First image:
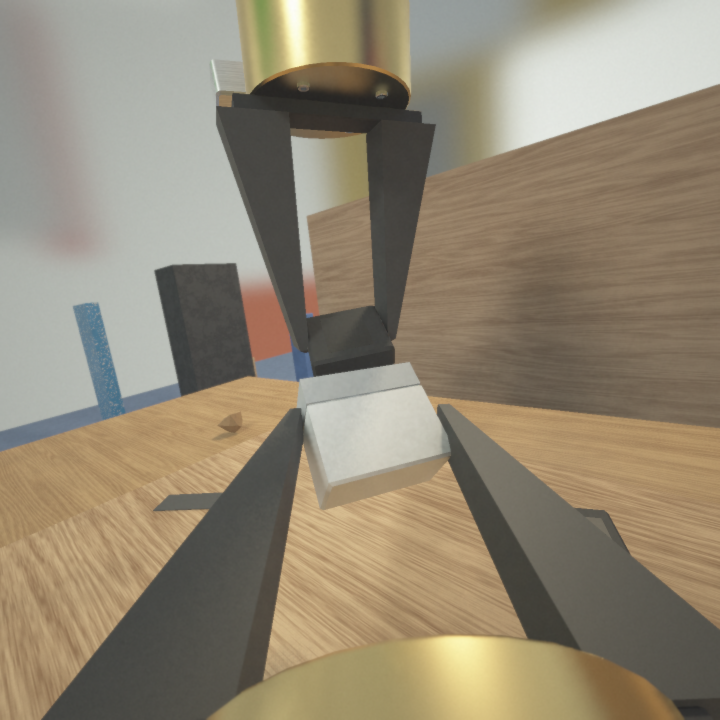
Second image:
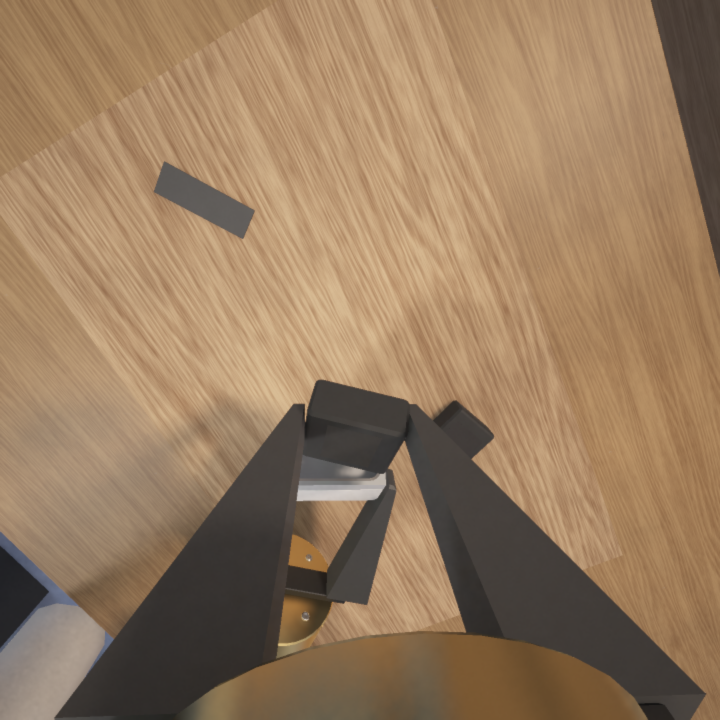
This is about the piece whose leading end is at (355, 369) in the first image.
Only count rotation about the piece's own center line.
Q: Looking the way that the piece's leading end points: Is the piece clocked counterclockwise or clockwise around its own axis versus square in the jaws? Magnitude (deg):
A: Clockwise, 11°
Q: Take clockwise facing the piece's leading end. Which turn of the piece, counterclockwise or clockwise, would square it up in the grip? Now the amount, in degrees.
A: Clockwise, 11°
